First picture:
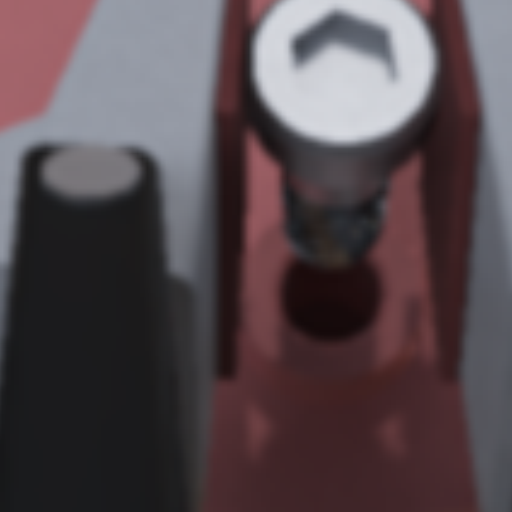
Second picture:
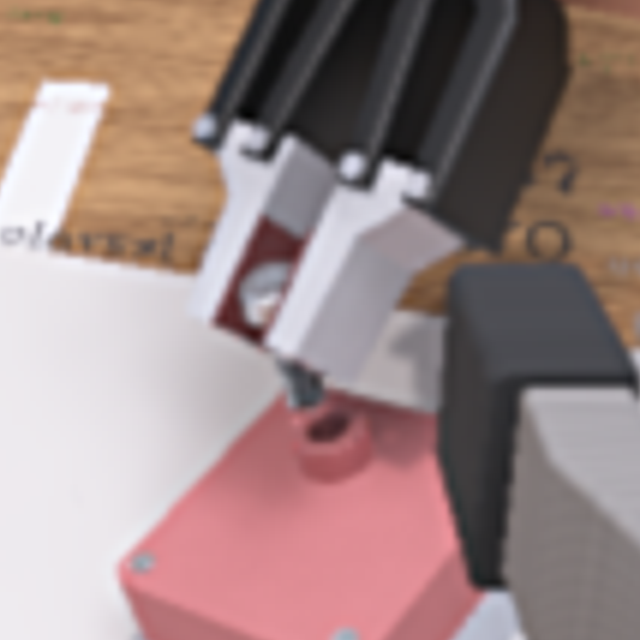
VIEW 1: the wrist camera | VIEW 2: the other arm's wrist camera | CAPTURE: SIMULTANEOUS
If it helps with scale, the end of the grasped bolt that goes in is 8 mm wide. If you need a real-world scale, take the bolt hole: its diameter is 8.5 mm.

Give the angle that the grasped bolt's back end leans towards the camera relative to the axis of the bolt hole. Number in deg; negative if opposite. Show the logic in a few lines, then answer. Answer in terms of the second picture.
If it were straight, the grasped bolt would be seen about 52° from end-on
It's seen about 52° from end-on
Its back end leans 52 - 52 = 0°
Answer: 0

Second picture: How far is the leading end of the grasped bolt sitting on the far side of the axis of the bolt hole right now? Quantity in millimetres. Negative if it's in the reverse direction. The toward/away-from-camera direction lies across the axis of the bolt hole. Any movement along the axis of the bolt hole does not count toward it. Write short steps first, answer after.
The second picture: tip at (307, 399), bolt hole at (327, 426)
The first picture: tip at (333, 220), bolt hole at (331, 291)
Let g be the gap along the axis, d the offset away from the second picture's camera, and s the offset to the right in the second picture
s ≈ -2.2 mm
In the second picture it looks 6.2 mm out along the axis: 0.78 g + 0.63 d = 6.2
In the first picture it looks -0.3 mm across the axis (right is positive): 0.85 d - 0.53 s = -0.3
Solving: g = 9.3 mm, d = -1.7 mm
Answer: -1.7

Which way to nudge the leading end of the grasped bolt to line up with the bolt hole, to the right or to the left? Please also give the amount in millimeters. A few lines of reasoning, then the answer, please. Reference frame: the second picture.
Tip at (307, 399), bolt hole at (327, 426)
Gap along the axis ≈ 9.3 mm
Pushed straight in, it lands at (318, 435)
Its miss has a component of 11.2 px to the left
Scale that way ≈ 5.1 px/mm
Offset = 11.2 / 5.1 = 2.2 mm
Answer: 2.2 mm right
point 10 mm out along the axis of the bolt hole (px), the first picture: (334, 252)
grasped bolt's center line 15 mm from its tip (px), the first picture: (338, 146)
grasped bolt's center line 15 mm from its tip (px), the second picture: (289, 338)
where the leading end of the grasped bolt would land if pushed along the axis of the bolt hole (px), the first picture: (330, 259)
